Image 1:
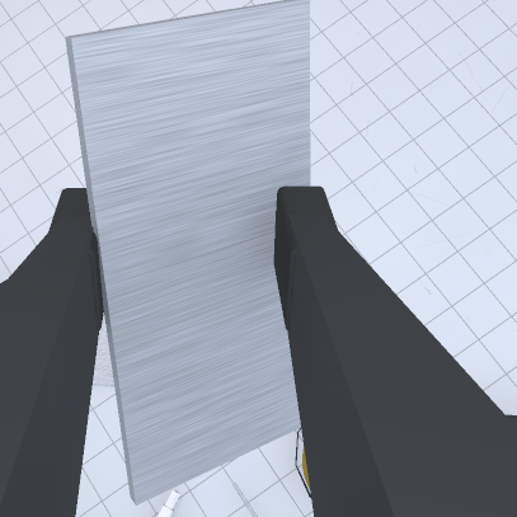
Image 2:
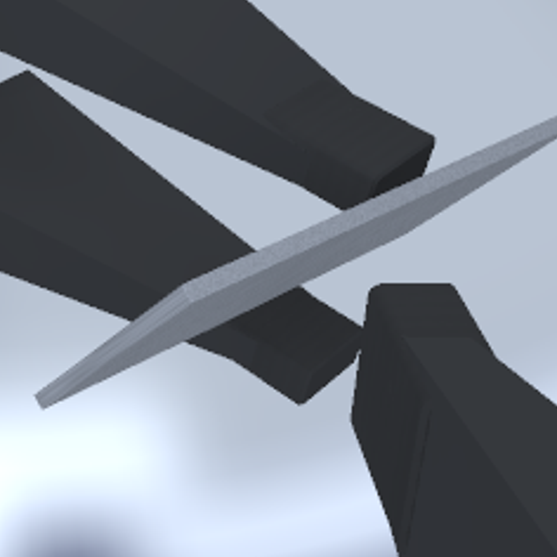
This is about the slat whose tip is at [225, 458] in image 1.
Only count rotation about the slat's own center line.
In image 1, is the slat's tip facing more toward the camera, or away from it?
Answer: away

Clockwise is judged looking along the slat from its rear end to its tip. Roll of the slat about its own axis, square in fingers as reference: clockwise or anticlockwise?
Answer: anticlockwise
